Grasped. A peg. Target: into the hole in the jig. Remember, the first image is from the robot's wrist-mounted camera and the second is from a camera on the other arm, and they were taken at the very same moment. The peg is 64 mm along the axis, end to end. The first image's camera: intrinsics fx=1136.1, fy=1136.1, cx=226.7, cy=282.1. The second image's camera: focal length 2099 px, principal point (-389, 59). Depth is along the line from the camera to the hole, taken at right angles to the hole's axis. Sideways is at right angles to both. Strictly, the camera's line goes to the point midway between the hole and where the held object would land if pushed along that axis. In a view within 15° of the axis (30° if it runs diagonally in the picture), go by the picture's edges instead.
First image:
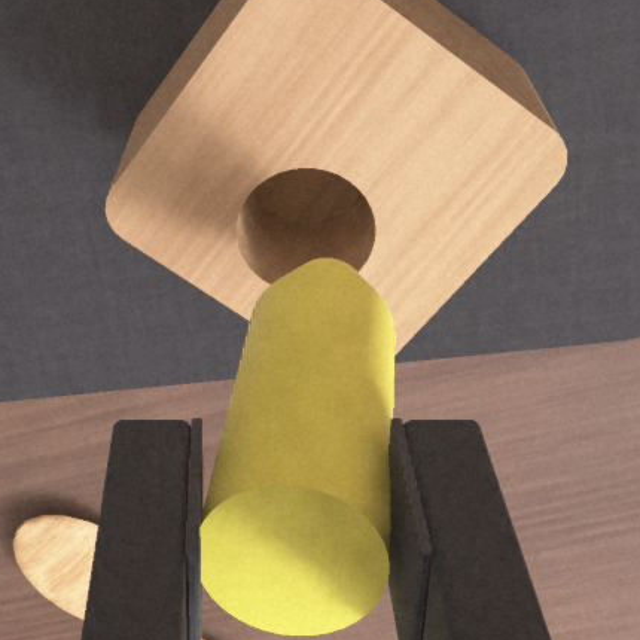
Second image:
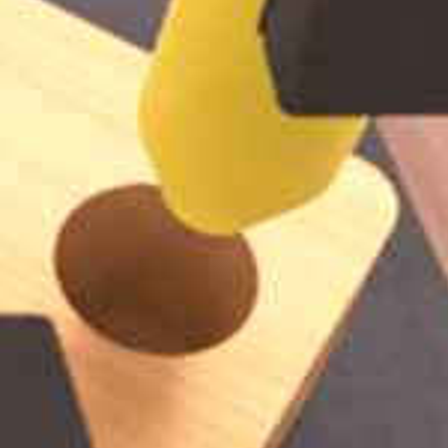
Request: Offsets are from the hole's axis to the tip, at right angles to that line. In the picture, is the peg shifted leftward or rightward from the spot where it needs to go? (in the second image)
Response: It's shifted rightward.
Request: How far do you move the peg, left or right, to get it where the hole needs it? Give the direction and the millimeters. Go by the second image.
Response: 3 mm left
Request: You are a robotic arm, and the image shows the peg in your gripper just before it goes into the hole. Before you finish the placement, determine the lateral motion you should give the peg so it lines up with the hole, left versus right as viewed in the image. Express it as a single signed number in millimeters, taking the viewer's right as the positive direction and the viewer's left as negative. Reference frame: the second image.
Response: -3 mm
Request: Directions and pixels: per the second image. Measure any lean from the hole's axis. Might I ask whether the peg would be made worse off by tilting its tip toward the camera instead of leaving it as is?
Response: No
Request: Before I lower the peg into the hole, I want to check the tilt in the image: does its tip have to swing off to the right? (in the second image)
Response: Yes
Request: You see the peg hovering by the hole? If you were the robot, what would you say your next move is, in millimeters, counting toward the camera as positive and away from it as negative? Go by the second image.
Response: +5 mm
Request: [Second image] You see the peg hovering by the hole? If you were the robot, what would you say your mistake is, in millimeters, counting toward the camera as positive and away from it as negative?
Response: -5 mm
